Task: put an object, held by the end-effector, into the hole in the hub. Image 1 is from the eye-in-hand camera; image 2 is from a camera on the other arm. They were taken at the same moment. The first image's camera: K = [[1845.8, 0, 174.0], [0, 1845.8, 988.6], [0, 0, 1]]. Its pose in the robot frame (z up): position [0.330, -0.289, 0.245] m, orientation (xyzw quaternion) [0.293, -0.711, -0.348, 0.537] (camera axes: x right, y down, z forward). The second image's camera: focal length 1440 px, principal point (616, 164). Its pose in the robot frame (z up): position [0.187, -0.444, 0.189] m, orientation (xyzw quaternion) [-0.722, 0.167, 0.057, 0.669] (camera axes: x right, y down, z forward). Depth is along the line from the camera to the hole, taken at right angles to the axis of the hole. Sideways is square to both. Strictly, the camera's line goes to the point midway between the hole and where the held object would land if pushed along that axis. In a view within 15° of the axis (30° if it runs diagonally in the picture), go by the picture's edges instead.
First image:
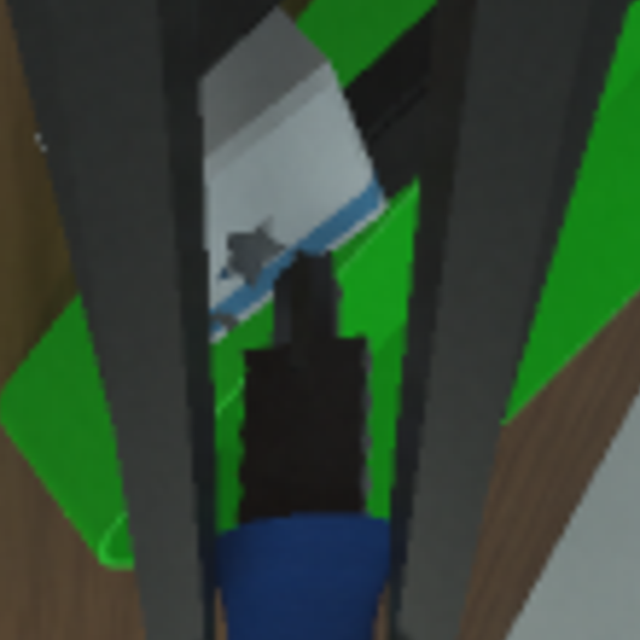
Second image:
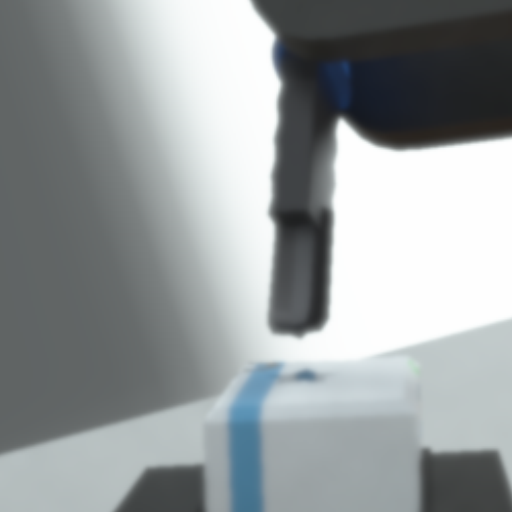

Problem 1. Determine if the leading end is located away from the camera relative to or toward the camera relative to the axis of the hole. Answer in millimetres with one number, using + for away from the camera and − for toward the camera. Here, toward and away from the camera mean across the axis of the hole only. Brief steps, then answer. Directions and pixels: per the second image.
The second image: leading end at (295, 330), hole at (303, 376)
The first image: leading end at (309, 265), hole at (251, 253)
Let g be the gap along the axis, d the offset away from the second image's camera, and s the offset to the right in the second image
s ≈ -0.6 mm
In the second image it looks 4.3 mm out along the axis: 0.98 g + 0.19 d = 4.3
In the first image it looks 3.2 mm across the axis (right is positive): -1.0 d + 0.05 s = 3.2
Solving: g = 5.0 mm, d = -3.2 mm
Answer: -3.2
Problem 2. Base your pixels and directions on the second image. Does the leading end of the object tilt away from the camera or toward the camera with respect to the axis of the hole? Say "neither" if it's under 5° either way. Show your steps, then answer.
If it were straight, the object would be seen about 81° from end-on
It's seen about 112° from end-on
Its rear end leans 112 - 81 = 31° away from the camera, so its leading end points toward the camera
Answer: toward
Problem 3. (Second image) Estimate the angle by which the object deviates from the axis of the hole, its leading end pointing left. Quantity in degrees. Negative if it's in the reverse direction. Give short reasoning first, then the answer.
Leading end at (295, 330)
20 mm back along its center line: (307, 145)
If it were straight, that would be at (288, 117)
The difference has a component of 18.1 px right
At about 10.58 px/mm, that's 18.1 / 10.58 = 1.7 mm
Its rear end leans asin(1.7 / 20) = 5° that way, so its leading end points left
Answer: 5
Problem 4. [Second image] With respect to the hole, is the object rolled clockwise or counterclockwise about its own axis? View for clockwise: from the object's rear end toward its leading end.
clockwise
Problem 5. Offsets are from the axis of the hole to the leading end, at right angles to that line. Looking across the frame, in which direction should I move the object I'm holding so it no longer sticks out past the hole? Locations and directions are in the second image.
To the right.
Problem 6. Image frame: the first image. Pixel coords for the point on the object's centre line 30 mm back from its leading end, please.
(302, 558)
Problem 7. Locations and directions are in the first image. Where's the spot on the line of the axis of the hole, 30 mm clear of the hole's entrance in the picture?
(427, 465)
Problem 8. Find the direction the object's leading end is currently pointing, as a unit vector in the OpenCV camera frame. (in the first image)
[0.04, -0.94, 0.34]
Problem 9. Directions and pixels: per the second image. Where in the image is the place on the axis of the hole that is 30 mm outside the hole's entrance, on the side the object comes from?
(293, 64)
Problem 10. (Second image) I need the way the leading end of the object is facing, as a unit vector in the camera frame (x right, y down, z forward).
[0.05, 0.88, -0.48]
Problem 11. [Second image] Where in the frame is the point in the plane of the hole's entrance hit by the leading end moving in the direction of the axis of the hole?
(296, 383)
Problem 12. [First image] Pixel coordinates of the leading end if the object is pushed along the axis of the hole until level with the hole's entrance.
(281, 232)
